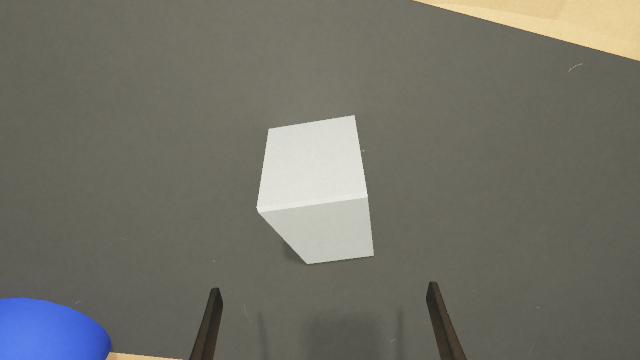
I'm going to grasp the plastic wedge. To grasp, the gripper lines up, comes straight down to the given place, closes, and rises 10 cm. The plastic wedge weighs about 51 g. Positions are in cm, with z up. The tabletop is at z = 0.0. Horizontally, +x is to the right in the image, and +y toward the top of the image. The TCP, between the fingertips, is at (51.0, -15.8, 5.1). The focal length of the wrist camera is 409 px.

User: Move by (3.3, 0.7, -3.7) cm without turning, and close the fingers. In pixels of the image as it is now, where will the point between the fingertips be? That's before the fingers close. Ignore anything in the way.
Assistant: (408, 198)

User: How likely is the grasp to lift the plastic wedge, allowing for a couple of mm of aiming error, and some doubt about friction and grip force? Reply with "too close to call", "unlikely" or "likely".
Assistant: unlikely

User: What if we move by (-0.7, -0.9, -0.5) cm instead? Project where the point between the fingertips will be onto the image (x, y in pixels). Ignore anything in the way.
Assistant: (303, 297)

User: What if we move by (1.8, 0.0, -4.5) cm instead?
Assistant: (365, 198)
